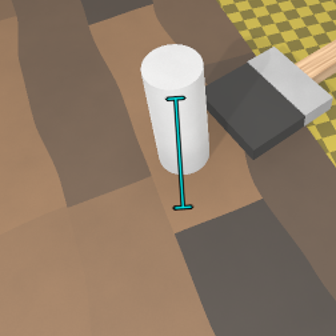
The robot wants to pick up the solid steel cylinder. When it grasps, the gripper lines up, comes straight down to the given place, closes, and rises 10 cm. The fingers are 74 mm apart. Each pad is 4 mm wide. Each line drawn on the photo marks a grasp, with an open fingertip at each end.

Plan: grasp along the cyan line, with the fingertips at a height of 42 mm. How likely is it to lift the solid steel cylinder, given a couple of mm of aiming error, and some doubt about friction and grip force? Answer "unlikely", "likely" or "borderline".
unlikely
